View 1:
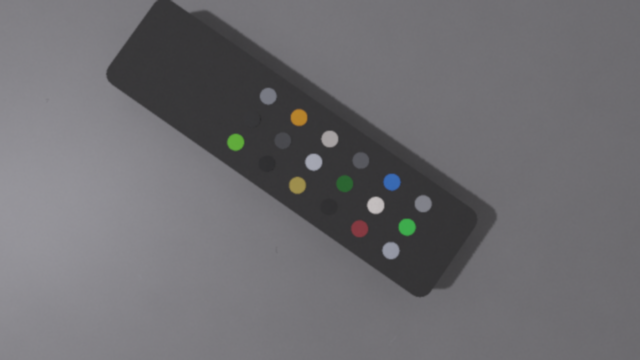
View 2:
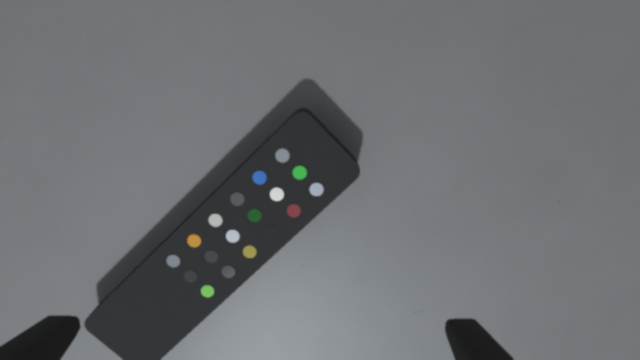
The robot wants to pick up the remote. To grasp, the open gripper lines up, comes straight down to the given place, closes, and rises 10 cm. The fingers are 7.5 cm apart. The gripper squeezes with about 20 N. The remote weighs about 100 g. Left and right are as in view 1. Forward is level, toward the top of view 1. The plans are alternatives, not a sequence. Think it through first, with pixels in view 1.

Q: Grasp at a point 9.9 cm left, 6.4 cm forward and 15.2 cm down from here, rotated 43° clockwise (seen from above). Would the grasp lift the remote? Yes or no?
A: Open fingertips: (138, 145) and (231, 6)
Their height above the table: 0.9 cm
Way in: clear.
The fingers overlap it by 0.9 cm from their tips.
Width at the pads: 4.3 cm
Once gripped, the pads press on it head-on.
Weight: about 100 g
Center of mass: (291, 148), 5.8 cm horizontally from the middle of where it's gripped
The pads can hold that.
Answer: Yes

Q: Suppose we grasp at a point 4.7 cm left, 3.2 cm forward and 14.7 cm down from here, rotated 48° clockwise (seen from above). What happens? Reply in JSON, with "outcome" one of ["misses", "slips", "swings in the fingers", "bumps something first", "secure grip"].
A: Open fingertips: (247, 213) and (353, 78)
Their height above the table: 1.3 cm
Way in: clear.
The fingers overlap it by 0.5 cm from their tips.
Width at the pads: 4.3 cm
Once gripped, the pads press on it head-on.
Weight: about 100 g
Center of mass: (291, 148), 0.3 cm horizontally from the middle of where it's gripped
The pads can hold that.
Answer: {"outcome": "secure grip"}

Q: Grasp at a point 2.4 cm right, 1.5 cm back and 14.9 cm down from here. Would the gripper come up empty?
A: Open fingertips: (447, 168) and (480, 339)
Their height above the table: 1.2 cm
Way in: clear.
The fingers overlap it by 0.6 cm from their tips.
They only catch its edge, so the first finger pushes it aside.
Answer: Yes.

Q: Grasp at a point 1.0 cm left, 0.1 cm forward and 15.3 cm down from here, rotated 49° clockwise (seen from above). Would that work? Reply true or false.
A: Open fingertips: (330, 280) and (436, 149)
Their height above the table: 0.7 cm
Way in: clear.
The fingers overlap it by 1.0 cm from their tips.
Width at the pads: 4.4 cm
Once gripped, the pads press on it head-on.
Weight: about 100 g
Center of mass: (291, 148), 5.0 cm horizontally from the middle of where it's gripped
The pads can hold that.
Answer: true

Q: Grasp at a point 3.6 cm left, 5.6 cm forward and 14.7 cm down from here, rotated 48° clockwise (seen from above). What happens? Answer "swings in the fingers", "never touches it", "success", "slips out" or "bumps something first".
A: Open fingertips: (272, 158) and (378, 23)
Their height above the table: 1.3 cm
Way in: a finger hits the remote at (262, 162).
Answer: bumps something first

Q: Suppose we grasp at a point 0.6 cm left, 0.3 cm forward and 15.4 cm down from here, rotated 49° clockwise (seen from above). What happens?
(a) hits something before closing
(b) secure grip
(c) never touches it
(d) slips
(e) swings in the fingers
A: Open fingertips: (340, 277) and (445, 146)
Their height above the table: 0.7 cm
Way in: clear.
The fingers overlap it by 1.1 cm from their tips.
Width at the pads: 4.4 cm
Once gripped, the pads press on it about 5° from head-on.
Weight: about 100 g
Center of mass: (291, 148), 5.3 cm horizontally from the middle of where it's gripped
The pads can hold that.
Answer: b
